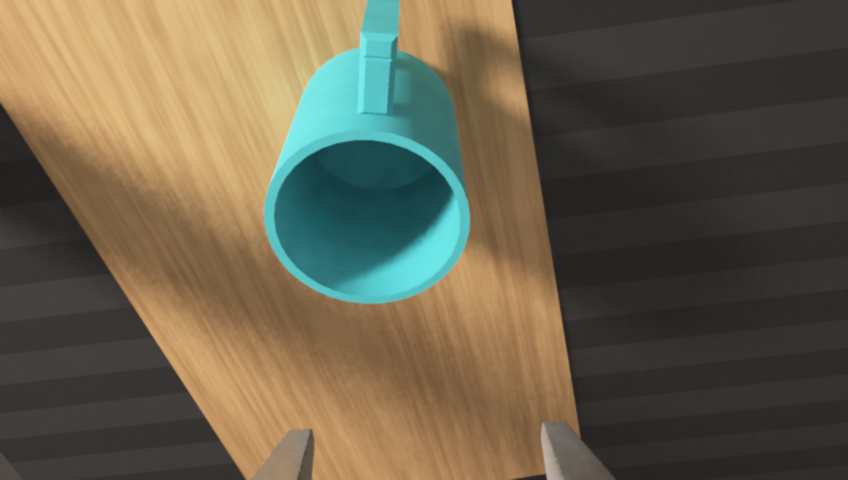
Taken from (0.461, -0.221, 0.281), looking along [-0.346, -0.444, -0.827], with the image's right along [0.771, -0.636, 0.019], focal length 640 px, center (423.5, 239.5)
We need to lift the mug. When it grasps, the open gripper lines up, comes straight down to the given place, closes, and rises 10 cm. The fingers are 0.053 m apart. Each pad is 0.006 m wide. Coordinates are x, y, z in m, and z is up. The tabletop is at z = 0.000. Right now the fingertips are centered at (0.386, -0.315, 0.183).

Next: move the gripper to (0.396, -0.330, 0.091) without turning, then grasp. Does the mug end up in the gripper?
No.
